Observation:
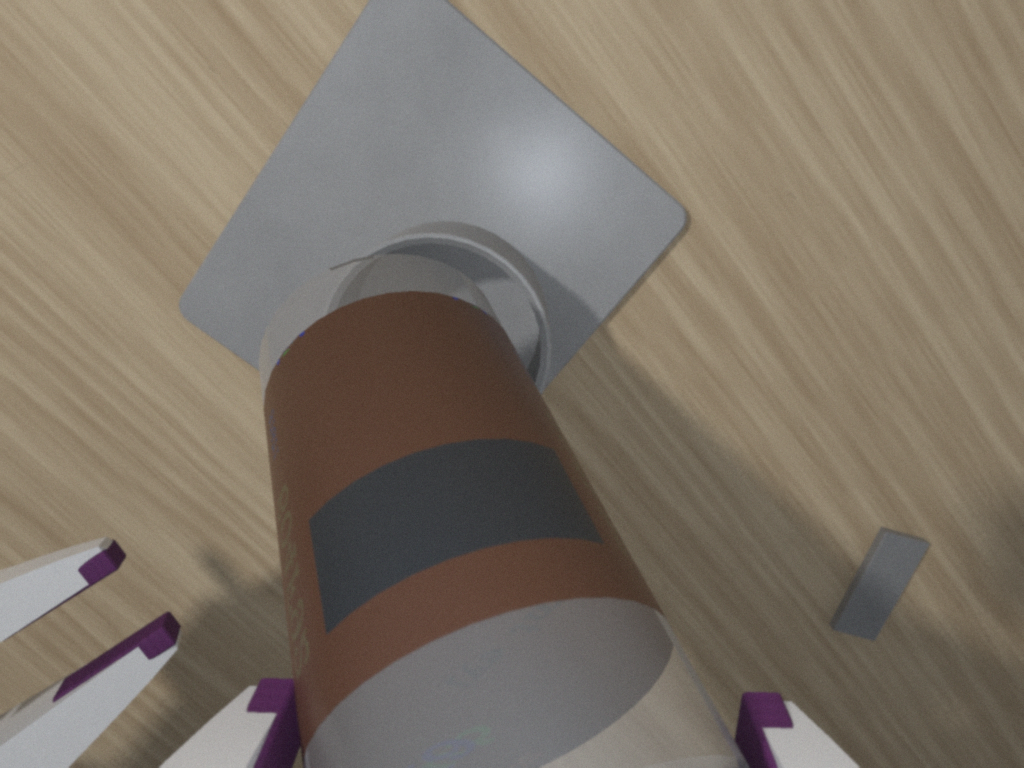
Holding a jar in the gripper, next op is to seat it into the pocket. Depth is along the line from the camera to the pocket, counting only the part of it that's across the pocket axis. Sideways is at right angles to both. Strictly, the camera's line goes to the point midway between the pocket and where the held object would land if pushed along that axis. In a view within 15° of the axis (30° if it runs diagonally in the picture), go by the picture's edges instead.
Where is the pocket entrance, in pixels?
(434, 352)
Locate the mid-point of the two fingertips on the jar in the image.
(518, 713)
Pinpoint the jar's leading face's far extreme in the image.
(331, 432)
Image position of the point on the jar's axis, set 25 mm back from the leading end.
(403, 414)
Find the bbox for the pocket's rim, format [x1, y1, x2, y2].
[329, 244, 540, 449]
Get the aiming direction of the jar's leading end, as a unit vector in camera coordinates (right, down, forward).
[-0.33, -0.63, 0.70]
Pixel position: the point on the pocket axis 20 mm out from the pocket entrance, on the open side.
(425, 370)
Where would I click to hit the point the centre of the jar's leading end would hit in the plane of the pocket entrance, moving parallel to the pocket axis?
(400, 333)
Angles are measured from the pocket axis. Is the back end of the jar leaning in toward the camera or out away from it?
away
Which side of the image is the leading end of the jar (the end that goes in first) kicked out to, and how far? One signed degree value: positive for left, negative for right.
29.4°
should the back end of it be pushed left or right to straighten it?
left
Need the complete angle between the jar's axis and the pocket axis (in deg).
30.5
